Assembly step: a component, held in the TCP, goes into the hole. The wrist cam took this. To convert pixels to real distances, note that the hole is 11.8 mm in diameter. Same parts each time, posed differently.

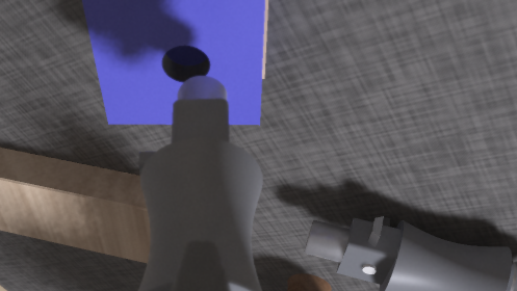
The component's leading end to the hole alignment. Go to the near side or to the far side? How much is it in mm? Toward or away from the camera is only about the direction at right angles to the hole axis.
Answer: far side, 4.4 mm
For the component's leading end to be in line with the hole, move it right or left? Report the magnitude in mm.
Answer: left, 4.3 mm
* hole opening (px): (186, 64)
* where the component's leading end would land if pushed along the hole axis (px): (205, 52)
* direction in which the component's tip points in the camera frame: [0.02, -0.82, 0.58]

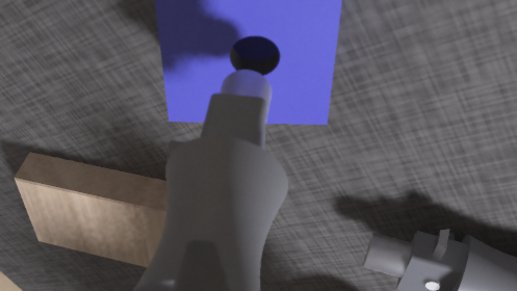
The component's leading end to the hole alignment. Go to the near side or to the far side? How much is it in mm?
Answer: far side, 1.1 mm
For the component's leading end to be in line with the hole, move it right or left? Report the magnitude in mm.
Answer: right, 1.2 mm
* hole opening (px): (254, 56)
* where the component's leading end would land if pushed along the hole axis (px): (249, 52)
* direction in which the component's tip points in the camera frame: [0.20, -0.83, 0.53]

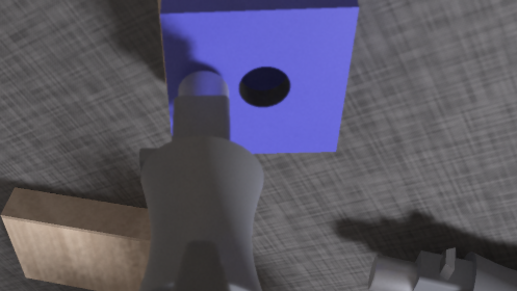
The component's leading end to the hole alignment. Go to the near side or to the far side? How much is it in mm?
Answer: far side, 1.5 mm
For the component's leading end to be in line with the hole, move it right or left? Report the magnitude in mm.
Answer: right, 13.7 mm
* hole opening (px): (264, 87)
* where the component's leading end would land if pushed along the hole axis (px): (203, 85)
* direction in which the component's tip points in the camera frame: [0.02, -0.83, 0.56]
